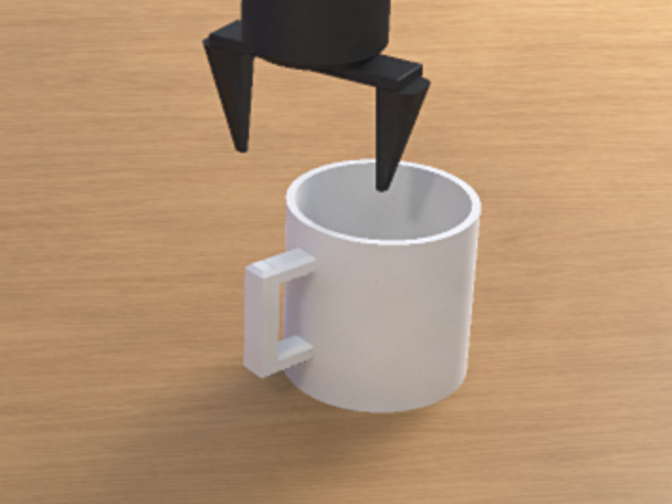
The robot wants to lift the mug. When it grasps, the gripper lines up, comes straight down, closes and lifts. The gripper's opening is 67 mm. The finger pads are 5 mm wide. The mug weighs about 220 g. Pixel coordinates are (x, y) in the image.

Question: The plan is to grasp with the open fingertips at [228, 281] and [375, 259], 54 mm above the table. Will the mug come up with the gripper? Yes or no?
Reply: Yes
